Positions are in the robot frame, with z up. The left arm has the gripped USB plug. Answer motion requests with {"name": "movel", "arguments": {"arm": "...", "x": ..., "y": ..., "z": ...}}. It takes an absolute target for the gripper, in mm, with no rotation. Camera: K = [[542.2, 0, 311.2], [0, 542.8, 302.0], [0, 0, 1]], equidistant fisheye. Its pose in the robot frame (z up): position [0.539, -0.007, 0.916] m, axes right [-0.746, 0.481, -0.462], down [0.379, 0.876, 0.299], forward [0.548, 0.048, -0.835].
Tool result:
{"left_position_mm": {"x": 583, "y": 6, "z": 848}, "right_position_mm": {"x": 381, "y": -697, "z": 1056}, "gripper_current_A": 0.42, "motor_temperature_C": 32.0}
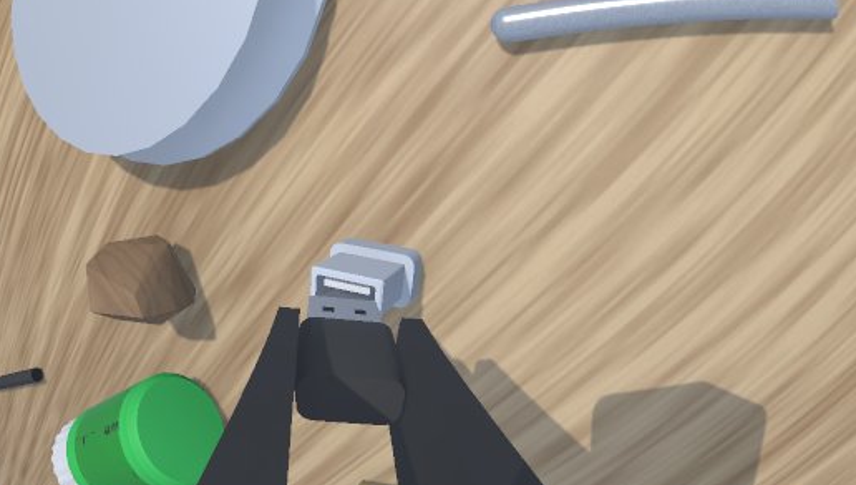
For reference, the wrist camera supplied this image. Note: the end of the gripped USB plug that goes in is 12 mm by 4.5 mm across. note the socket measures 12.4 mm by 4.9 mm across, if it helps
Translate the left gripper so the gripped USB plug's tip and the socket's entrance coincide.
{"name": "movel", "arguments": {"arm": "left", "x": 585, "y": 4, "z": 840}}

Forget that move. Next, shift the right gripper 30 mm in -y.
{"name": "movel", "arguments": {"arm": "right", "x": 381, "y": -727, "z": 1056}}
